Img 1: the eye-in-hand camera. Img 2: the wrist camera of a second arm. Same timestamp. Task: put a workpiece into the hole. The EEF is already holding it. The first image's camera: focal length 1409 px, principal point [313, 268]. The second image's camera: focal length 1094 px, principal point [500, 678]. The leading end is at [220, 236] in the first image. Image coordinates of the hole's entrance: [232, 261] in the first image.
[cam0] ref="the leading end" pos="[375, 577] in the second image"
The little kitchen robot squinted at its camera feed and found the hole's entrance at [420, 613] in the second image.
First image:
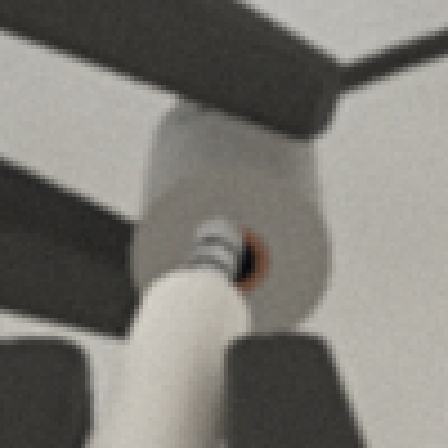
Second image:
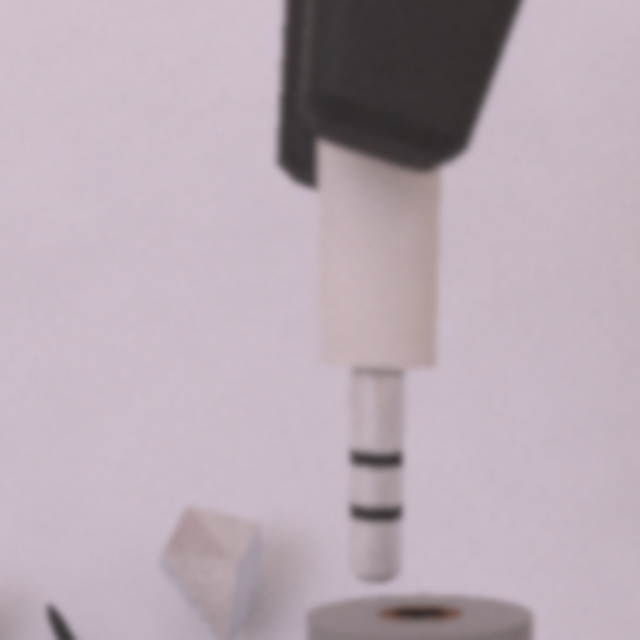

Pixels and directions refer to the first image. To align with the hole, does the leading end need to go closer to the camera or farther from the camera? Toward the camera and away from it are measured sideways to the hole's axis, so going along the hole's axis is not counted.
Farther
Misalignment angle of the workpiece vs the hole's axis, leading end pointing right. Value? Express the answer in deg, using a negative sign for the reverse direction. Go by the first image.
6
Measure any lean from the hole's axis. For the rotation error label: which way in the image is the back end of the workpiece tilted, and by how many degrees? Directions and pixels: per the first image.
Left, 6°
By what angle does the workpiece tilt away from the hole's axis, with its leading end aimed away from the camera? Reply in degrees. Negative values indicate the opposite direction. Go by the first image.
-1
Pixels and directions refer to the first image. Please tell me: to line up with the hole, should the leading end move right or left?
Right
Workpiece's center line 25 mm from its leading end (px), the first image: [169, 401]
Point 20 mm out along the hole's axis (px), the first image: [232, 382]
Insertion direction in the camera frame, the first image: [-0.05, -0.41, 0.91]
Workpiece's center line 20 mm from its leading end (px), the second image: [379, 262]
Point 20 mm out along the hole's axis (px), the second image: [416, 312]
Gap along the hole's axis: 3 mm
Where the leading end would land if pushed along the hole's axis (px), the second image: [376, 617]
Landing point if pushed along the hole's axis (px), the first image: [220, 223]
